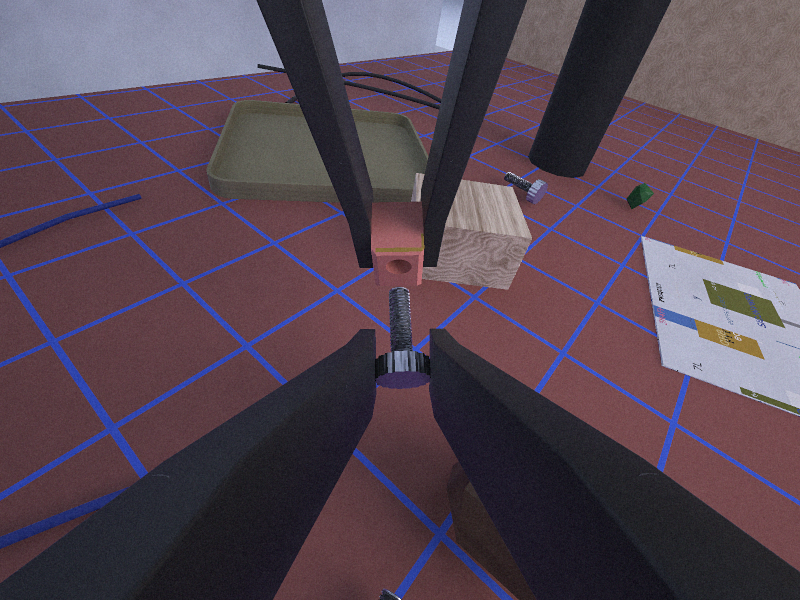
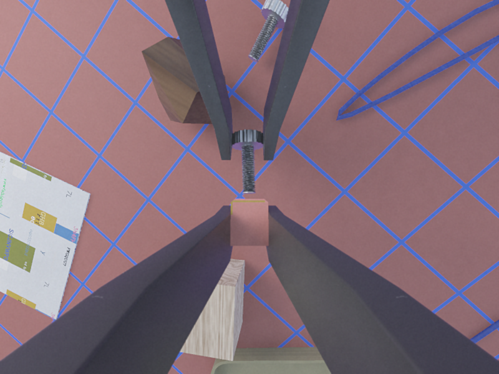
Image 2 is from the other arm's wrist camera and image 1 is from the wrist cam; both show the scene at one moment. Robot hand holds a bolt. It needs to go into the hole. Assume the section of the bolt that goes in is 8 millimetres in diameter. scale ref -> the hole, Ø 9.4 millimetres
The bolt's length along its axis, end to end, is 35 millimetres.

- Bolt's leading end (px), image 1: [398, 291]
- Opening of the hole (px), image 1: [398, 266]
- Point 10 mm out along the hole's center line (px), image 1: [399, 290]
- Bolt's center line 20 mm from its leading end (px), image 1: [401, 339]
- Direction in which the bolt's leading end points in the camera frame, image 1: [-0.04, -0.86, 0.50]
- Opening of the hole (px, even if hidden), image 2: [249, 199]
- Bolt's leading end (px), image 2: [249, 193]
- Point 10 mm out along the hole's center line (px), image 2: [249, 181]
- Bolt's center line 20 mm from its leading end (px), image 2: [248, 159]
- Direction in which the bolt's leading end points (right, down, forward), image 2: [0.03, 0.99, -0.11]
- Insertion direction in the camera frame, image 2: [0.00, 0.99, -0.14]
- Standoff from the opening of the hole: 4.7 mm
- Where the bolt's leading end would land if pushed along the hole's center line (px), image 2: [249, 201]
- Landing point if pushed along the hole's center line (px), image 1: [398, 281]
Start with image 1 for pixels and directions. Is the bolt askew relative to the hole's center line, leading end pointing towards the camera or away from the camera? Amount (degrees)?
1.5 deg away
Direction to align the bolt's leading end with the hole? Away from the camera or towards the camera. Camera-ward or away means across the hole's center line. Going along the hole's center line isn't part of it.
Towards
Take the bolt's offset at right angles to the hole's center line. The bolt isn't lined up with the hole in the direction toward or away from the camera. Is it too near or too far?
Too far
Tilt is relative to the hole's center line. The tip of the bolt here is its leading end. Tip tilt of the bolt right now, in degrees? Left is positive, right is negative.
+1.7°
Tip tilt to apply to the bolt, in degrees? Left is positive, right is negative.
-1.7°
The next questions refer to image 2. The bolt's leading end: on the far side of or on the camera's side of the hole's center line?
Far side
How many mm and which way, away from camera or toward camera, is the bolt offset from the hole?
9.9 mm away from the camera.
